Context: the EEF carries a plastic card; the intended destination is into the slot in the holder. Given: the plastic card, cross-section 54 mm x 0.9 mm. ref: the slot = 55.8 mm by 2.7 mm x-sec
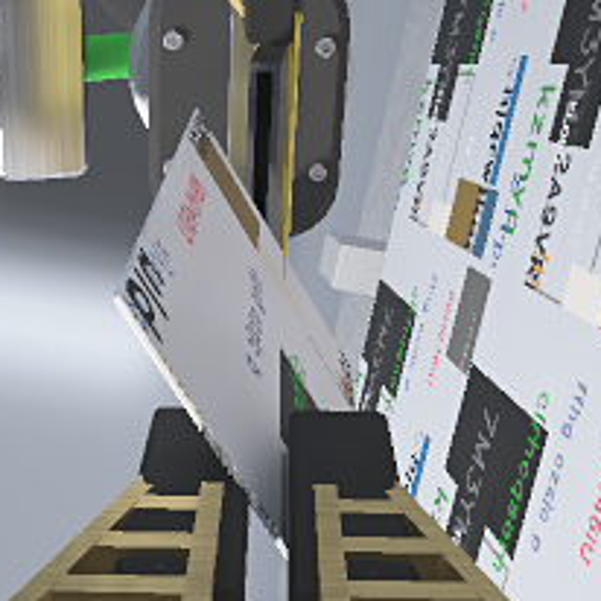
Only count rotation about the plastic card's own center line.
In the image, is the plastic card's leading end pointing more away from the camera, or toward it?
away
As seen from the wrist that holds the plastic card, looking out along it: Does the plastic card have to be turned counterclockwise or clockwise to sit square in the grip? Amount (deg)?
clockwise, 30.9 deg
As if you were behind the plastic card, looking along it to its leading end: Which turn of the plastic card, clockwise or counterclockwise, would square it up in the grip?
clockwise
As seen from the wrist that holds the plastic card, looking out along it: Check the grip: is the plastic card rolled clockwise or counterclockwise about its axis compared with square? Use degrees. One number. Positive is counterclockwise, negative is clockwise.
30.9
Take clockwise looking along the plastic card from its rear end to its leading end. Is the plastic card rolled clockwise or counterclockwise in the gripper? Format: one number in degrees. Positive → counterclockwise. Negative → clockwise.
30.9
